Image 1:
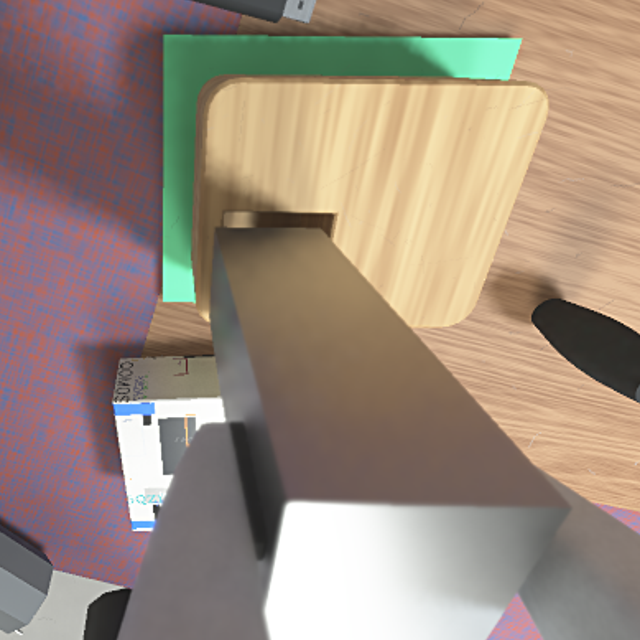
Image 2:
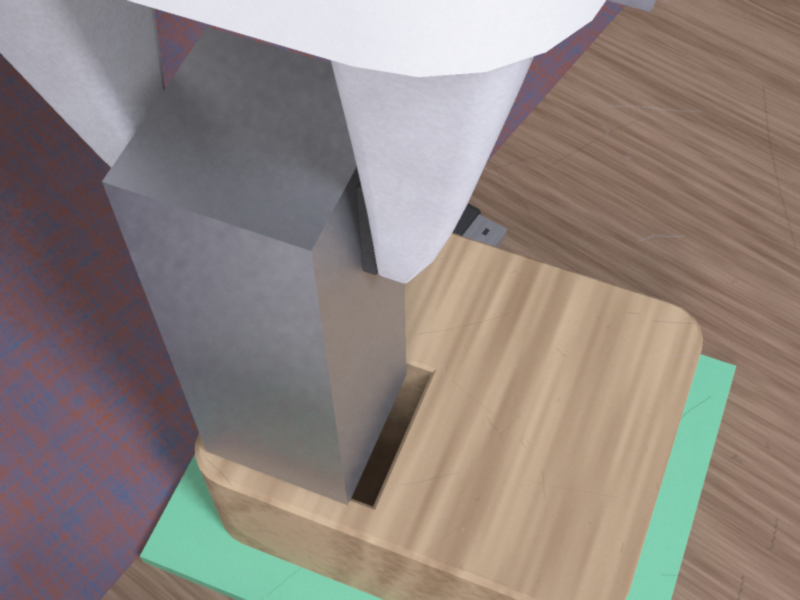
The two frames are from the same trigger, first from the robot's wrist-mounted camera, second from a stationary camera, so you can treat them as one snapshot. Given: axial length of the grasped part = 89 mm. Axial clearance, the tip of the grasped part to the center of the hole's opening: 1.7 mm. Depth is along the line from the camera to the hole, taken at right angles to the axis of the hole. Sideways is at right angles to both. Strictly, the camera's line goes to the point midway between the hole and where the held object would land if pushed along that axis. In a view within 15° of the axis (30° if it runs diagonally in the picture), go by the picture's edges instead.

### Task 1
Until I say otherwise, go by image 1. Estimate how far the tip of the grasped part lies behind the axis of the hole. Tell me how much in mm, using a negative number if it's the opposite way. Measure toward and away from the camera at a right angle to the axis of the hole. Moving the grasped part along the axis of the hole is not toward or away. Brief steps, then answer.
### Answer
Image 1: tip at (261, 275), hole at (273, 264)
Image 2: tip at (308, 412), hole at (331, 409)
Let g be the gap along the axis, d the offset away from image 1's camera, and s the offset to the right in image 1
s ≈ -4.6 mm
In image 1 it looks 1.5 mm out along the axis: 0.47 g + 0.88 d + 0.03 s = 1.5
In image 2 it looks 0.1 mm out along the axis: 0.45 g - 0.89 d - 0.05 s = 0.1
Solving: g = 1.6 mm, d = 1.0 mm
Final answer: 1.0
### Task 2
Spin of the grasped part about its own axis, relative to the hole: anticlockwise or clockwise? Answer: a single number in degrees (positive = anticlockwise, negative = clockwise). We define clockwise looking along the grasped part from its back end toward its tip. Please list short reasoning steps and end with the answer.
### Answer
Across its tip, its midline runs from (211, 274) to (312, 275)
Matched to the hole, that would run from (211, 274) to (312, 275)
So it's rolled about 0°
Final answer: 0
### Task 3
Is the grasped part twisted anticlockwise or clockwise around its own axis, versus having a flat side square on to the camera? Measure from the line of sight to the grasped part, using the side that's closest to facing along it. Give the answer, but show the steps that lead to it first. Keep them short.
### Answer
Across its tip, its midline runs from (211, 274) to (312, 275)
Square to the camera, that would run from (215, 294) to (310, 255)
So it's rolled about 26° clockwise
Final answer: Clockwise
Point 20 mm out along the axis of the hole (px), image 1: (289, 295)
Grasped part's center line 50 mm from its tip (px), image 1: (307, 382)
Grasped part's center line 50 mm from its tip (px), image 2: (283, 281)
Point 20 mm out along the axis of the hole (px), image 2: (324, 363)
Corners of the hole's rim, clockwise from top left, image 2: (292, 322), (432, 370), (373, 505), (225, 450)
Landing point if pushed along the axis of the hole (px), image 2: (309, 416)
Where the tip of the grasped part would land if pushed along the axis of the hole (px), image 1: (260, 272)
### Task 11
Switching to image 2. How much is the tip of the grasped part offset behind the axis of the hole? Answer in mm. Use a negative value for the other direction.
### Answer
-0.6
